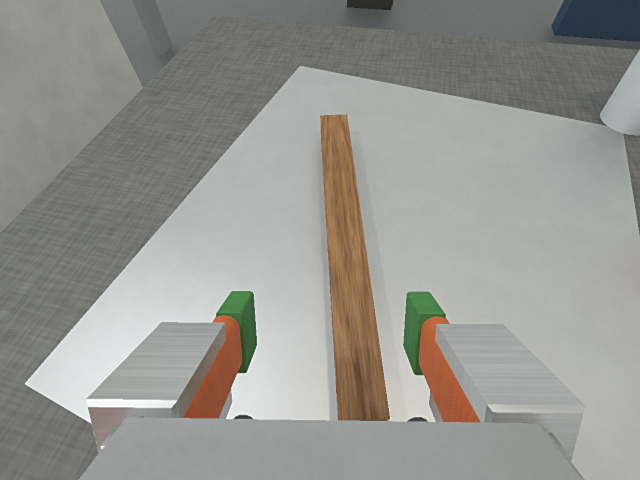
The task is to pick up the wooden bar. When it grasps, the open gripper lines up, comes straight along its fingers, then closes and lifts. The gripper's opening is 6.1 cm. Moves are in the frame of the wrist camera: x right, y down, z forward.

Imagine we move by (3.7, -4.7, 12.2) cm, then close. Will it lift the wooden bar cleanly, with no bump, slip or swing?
No.

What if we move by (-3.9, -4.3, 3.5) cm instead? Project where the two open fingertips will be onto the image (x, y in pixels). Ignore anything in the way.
(194, 220) and (311, 220)
